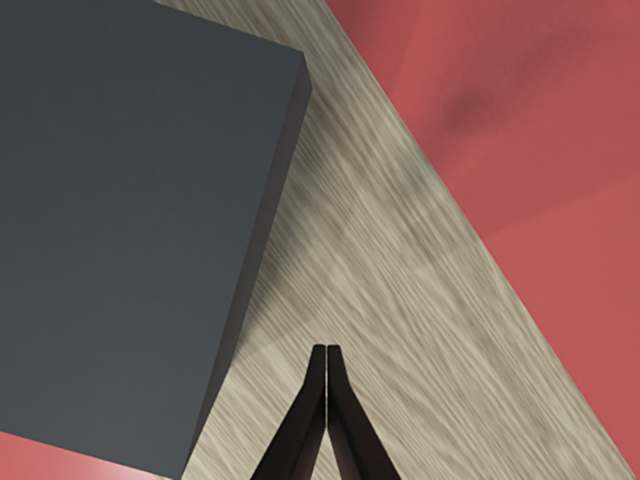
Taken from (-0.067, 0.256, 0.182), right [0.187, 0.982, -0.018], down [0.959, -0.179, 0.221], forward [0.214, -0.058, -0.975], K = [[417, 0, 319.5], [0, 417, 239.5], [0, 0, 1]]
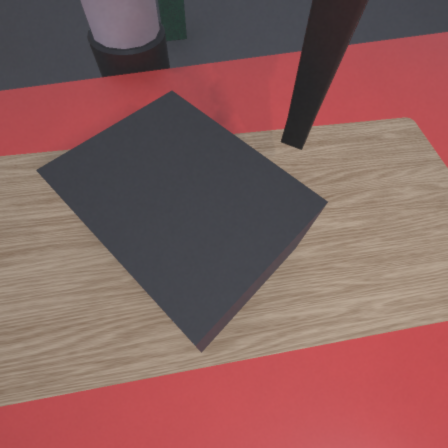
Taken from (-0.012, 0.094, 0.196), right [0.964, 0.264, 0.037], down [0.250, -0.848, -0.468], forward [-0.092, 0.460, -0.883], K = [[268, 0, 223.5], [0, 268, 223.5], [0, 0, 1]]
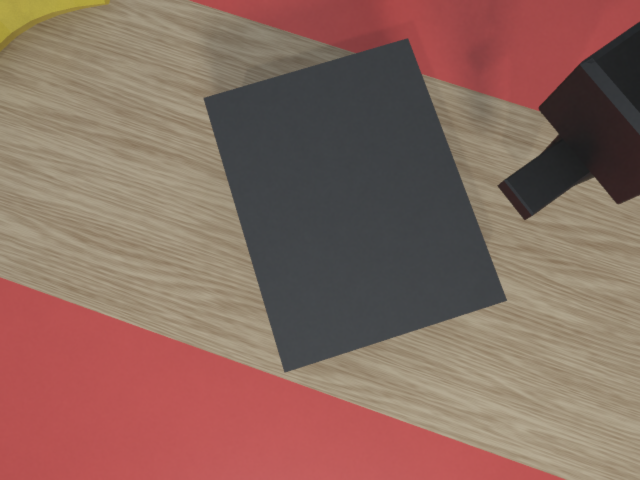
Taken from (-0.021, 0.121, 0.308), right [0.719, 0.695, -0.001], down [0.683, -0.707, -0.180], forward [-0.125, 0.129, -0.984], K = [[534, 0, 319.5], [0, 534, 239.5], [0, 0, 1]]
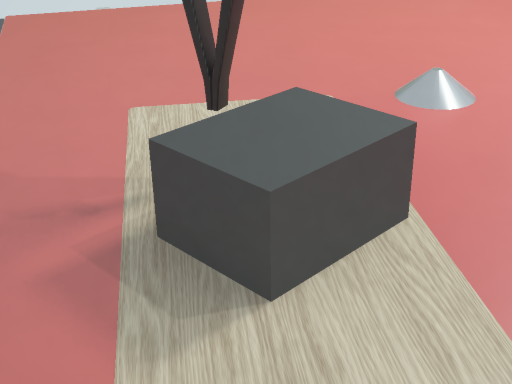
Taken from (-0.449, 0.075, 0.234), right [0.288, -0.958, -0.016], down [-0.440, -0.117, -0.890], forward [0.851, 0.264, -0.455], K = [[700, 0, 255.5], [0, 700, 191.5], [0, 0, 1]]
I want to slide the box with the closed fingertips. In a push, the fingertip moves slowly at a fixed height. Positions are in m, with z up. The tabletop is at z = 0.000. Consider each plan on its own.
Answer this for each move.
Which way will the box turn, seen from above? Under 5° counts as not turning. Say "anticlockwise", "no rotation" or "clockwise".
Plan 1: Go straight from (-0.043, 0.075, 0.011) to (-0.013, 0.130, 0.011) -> anticlockwise
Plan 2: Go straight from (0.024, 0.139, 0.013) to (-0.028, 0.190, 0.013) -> anticlockwise
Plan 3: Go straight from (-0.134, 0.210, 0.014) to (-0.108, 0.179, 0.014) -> anticlockwise
